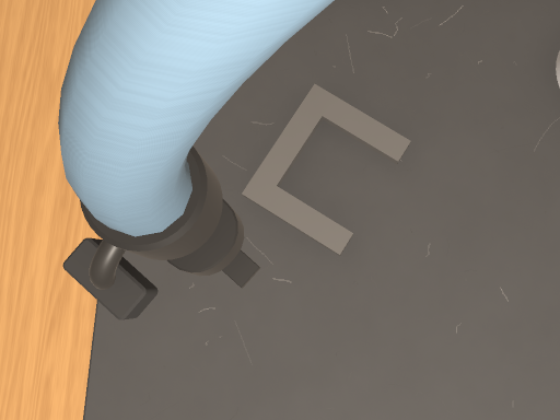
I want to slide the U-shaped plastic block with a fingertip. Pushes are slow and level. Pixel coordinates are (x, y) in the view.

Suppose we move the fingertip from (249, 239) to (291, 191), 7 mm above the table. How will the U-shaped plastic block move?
It slides along with almost no turn.
